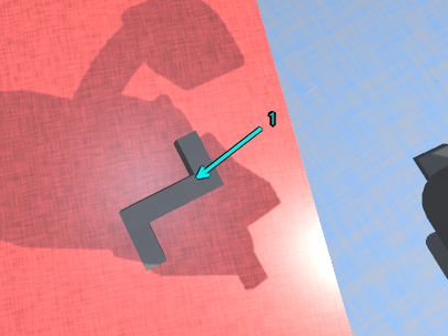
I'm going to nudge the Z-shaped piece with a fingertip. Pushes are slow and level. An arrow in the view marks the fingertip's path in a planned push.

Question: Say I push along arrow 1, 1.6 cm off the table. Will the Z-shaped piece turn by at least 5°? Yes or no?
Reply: No
